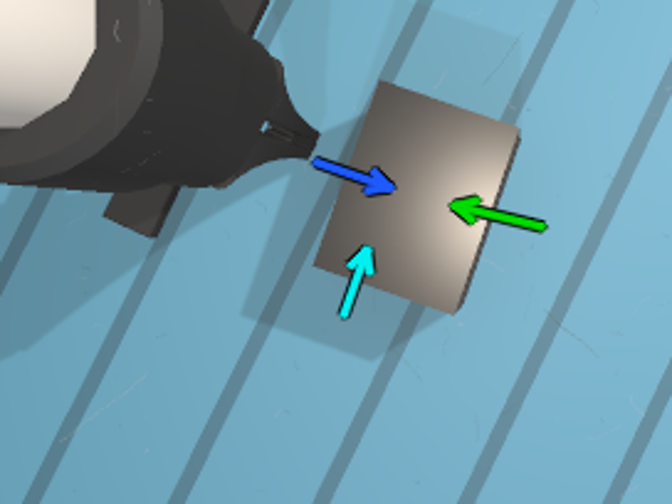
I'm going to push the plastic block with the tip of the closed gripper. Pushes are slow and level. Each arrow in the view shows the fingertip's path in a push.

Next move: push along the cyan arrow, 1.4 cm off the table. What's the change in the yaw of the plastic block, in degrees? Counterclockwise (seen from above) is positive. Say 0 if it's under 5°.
-9
